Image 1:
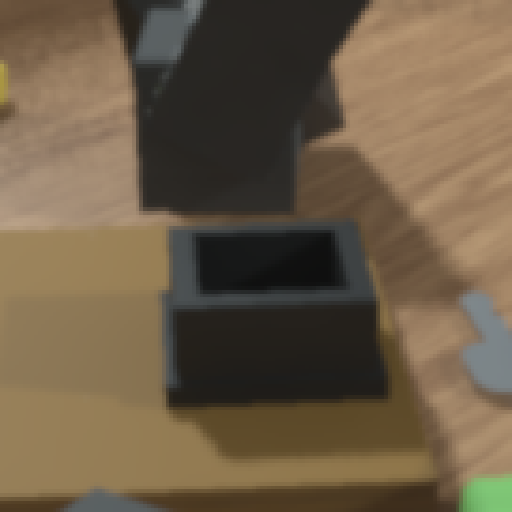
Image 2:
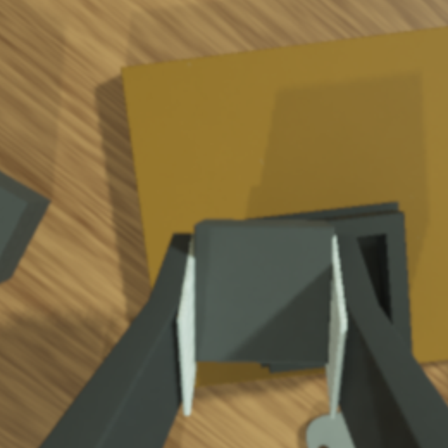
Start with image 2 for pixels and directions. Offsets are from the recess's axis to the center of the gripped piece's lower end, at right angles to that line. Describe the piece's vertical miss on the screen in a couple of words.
Too far up
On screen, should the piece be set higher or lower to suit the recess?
lower
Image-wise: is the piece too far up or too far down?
Too far up
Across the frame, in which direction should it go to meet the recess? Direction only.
right
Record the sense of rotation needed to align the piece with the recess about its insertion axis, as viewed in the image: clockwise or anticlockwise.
anticlockwise
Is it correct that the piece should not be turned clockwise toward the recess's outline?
Yes
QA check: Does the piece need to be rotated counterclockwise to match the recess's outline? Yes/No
Yes
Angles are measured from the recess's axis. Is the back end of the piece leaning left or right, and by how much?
Left, 2°
